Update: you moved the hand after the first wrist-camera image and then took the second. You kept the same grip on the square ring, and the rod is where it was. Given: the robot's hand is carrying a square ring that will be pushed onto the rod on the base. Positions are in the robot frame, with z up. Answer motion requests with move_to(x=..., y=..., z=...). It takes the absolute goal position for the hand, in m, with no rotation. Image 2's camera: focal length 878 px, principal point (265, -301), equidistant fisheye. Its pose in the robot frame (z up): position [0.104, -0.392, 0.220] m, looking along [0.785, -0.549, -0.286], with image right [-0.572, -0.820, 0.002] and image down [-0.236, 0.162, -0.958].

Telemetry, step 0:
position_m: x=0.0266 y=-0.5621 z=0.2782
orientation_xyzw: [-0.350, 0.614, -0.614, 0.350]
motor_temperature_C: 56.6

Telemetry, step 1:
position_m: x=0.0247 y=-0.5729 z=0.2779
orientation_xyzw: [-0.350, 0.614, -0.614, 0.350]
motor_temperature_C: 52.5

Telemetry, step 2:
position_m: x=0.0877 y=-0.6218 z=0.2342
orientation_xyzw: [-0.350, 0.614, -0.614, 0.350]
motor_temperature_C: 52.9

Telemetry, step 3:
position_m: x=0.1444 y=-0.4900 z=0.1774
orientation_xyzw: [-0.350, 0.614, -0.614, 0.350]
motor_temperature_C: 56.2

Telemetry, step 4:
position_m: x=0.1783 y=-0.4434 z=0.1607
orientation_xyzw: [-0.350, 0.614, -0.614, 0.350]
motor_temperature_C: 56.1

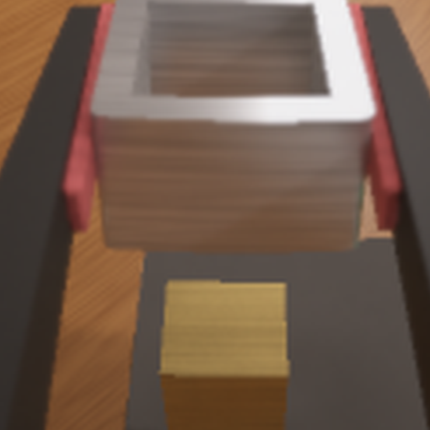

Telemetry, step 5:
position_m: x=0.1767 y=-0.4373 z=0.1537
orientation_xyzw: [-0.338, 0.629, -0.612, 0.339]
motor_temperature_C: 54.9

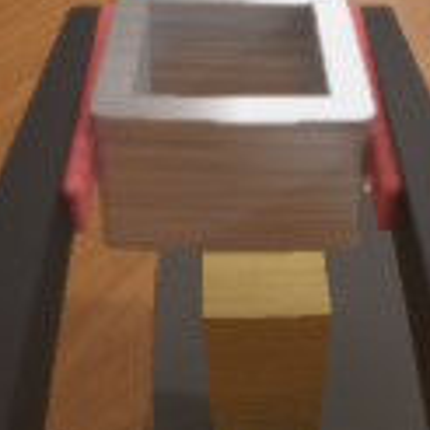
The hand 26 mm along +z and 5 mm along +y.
move_to(x=0.1767, y=-0.4323, z=0.1797)

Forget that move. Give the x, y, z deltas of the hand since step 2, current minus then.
x=0.0890 y=0.1845 z=-0.0805
